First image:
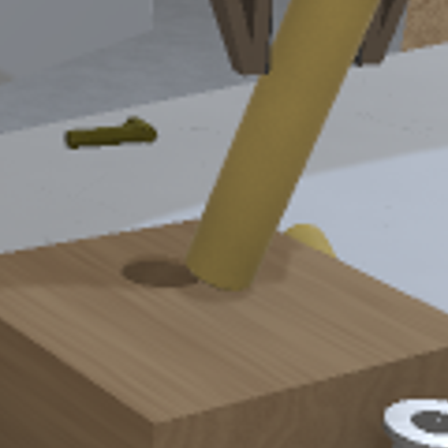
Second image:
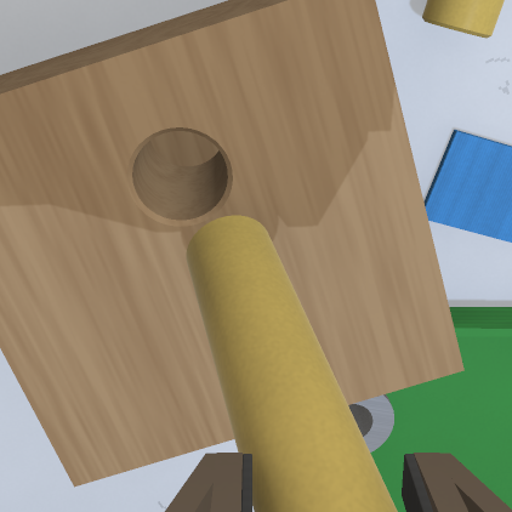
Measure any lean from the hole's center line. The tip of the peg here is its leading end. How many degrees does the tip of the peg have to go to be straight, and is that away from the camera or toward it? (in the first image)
7°, toward the camera
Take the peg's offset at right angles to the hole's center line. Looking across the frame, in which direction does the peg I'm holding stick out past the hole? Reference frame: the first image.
To the right.
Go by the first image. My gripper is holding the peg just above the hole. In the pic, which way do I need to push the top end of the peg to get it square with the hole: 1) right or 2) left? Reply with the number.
2
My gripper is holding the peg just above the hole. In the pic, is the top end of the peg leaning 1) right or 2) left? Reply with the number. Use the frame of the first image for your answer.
1
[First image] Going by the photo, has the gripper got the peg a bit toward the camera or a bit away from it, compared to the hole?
A bit toward the camera, 8.2 mm.
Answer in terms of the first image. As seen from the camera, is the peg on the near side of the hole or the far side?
near
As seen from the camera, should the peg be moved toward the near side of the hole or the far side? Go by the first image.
far
